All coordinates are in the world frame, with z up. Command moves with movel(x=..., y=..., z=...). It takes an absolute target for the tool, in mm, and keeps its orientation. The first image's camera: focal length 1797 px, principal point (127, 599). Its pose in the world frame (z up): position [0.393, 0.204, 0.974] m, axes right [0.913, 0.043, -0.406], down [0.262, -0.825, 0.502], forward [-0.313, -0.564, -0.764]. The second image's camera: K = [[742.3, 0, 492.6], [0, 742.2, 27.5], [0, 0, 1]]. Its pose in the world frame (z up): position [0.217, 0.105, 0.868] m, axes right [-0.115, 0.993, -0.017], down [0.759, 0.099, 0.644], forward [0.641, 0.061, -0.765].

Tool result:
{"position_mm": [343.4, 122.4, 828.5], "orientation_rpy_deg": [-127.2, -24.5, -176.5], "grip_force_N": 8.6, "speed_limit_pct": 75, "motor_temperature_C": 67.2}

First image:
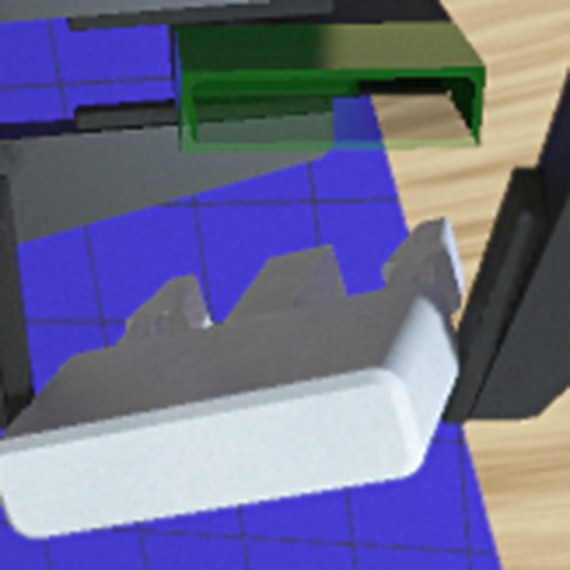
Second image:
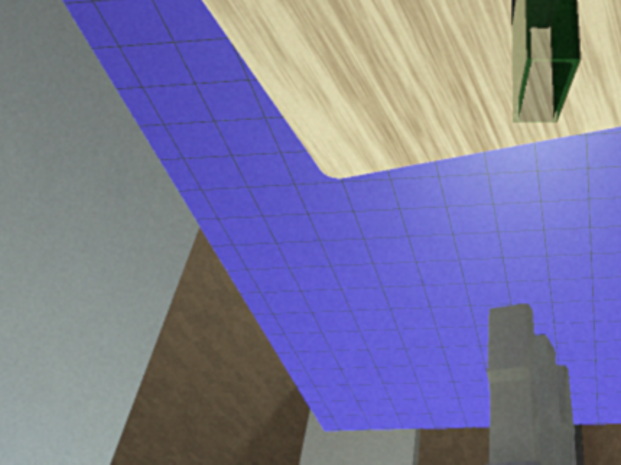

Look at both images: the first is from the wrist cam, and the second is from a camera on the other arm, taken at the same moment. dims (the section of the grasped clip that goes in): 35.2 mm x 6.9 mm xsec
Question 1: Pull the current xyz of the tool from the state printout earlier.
[343.4, 122.4, 828.5]
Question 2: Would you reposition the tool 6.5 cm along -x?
movel(x=278.4, y=122.4, z=828.5)
